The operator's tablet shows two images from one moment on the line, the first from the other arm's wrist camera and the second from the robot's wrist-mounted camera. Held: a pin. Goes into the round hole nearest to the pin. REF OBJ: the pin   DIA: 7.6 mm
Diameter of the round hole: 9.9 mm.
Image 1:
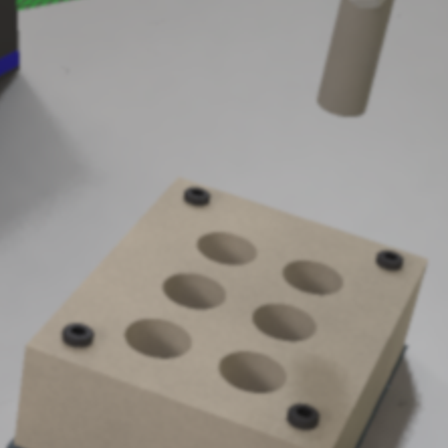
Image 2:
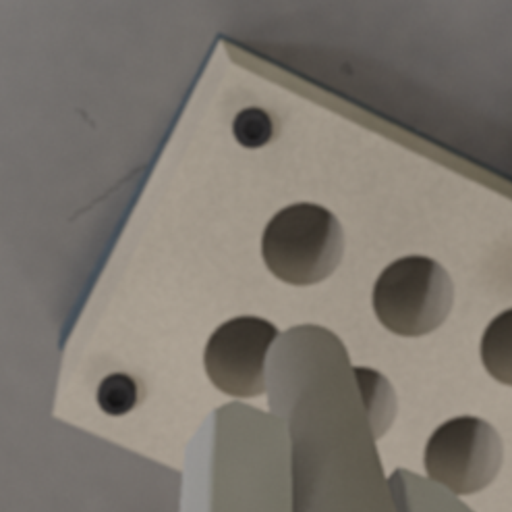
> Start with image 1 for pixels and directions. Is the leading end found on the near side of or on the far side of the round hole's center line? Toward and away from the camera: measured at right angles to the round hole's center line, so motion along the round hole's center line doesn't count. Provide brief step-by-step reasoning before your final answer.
Image 1: leading end at x=340, y=107, round hole at x=312, y=277
Image 2: leading end at x=306, y=364, round hole at x=303, y=244
Let g be the gap along the axis, d the offset away from image 1's camera, and s the offset to the right in image 1
s ≈ -1.8 mm
In image 1 it looks 25.8 mm out along the axis: 0.85 g + 0.52 d = 25.8
In image 2 it looks 9.5 mm out along the axis: 0.36 g - 0.59 d - 0.72 s = 9.5
Solving: g = 28.3 mm, d = 3.4 mm
Final answer: far side

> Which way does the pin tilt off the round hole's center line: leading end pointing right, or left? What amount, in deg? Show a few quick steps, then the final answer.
Leading end at x=340, y=107
10 mm back along its center line: x=356, y=45
If it were straight, that would be at x=354, y=47
The difference has a component of 1.0 px right
At about 6.81 px/mm, that's 1.0 / 6.81 = 0.1 mm
Its back end leans asin(0.1 / 10) = 1° that way, so its leading end points left
Final answer: 1° left
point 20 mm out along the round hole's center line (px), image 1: x=338, y=167
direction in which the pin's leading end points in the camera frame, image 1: [-0.18, 0.86, 0.47]
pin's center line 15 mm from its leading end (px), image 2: x=324, y=451
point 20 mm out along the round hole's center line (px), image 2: x=333, y=315
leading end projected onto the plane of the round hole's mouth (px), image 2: x=270, y=252
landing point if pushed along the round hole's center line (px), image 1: x=304, y=264

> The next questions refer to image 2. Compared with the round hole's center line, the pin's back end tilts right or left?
left

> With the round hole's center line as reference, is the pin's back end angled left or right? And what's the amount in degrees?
3° left
